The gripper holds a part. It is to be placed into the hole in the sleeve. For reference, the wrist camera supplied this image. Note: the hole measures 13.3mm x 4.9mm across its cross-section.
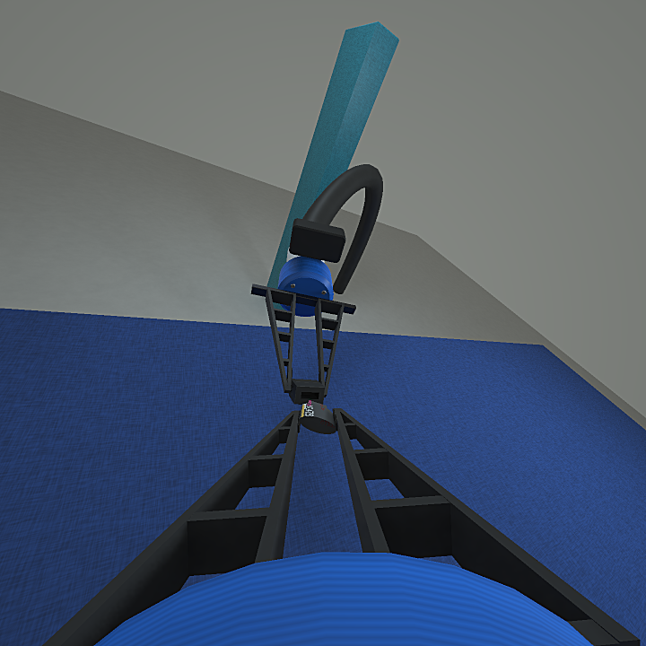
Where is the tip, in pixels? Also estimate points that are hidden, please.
[316, 405]
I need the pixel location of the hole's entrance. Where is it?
[310, 395]
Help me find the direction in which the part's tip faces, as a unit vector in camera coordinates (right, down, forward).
[-0.04, 0.01, 1.00]
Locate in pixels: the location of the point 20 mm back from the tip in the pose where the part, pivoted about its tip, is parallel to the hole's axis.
[326, 416]
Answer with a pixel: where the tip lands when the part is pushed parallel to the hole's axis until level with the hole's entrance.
[307, 394]
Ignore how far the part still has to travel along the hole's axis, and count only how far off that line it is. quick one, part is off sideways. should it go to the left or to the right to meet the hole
to the right
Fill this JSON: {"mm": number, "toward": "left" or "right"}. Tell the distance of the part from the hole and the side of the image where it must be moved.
{"mm": 2, "toward": "right"}
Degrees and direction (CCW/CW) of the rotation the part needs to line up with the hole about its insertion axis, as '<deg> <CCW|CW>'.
11 CCW
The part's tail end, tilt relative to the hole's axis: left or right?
Left
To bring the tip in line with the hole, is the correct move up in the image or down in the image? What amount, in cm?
0.1 cm down
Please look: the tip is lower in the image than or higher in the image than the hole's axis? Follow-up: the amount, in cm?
0.1 cm higher
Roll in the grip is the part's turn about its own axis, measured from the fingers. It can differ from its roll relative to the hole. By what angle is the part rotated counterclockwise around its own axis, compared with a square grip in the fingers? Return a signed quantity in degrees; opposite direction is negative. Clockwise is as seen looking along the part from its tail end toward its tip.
-20
